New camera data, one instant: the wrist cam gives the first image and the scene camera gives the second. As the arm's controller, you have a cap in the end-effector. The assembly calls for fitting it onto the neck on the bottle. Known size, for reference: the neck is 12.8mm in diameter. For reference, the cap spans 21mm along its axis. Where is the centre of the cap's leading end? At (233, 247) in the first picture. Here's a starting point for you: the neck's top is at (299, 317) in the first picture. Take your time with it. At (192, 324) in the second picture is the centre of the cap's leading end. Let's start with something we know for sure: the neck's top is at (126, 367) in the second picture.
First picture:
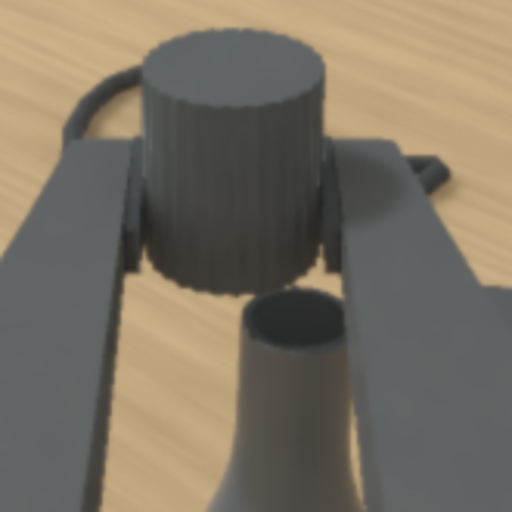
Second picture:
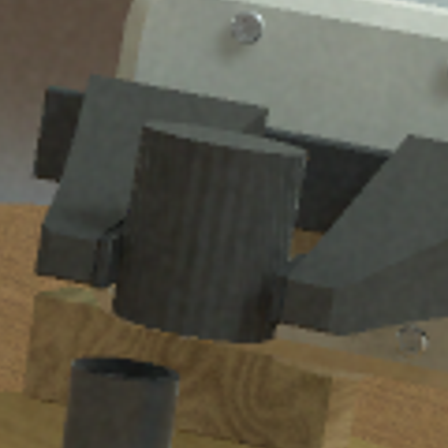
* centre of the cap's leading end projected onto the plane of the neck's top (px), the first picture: (230, 301)
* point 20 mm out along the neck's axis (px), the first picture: (310, 151)
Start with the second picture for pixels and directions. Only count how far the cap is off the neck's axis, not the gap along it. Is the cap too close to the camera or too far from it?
Too close
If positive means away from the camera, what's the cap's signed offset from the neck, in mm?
-4 mm
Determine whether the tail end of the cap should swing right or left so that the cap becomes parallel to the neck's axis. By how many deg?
left, 2°
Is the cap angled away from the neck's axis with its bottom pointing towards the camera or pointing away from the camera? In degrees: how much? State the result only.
0°
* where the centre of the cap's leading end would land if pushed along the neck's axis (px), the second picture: (184, 381)
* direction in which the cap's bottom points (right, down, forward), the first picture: [0.00, 0.93, 0.36]
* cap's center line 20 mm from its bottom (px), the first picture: (233, 78)
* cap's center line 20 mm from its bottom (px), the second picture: (223, 150)
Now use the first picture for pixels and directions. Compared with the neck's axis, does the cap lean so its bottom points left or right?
right
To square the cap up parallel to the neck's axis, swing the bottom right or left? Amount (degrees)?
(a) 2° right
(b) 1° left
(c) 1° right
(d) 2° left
d
